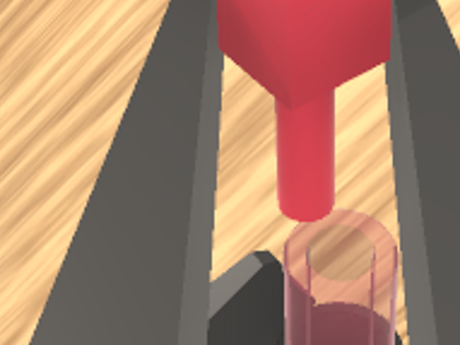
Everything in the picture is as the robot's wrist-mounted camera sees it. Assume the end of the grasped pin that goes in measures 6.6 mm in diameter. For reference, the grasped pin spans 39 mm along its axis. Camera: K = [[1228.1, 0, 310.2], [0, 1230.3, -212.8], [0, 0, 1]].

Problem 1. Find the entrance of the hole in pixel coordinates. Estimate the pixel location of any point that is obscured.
(340, 252)
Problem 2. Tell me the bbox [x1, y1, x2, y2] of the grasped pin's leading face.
[284, 191, 327, 222]
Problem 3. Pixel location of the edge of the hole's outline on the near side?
(341, 281)
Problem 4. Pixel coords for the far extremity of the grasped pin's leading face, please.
(306, 191)
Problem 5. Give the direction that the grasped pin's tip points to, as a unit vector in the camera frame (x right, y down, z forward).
[0.01, 0.90, 0.43]
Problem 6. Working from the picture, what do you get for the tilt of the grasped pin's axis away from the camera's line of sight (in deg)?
46 deg
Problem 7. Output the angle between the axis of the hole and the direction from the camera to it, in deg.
40 deg
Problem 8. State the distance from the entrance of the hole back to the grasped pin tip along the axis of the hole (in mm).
10.1 mm
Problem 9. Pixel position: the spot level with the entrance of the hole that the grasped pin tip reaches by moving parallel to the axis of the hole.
(306, 266)
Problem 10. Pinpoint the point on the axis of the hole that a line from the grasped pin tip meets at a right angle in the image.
(341, 192)
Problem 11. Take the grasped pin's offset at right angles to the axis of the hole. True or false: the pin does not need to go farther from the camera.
False
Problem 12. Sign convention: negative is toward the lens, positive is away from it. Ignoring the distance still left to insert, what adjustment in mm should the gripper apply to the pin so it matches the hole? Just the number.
2.0
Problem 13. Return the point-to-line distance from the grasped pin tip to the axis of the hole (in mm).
4.5 mm
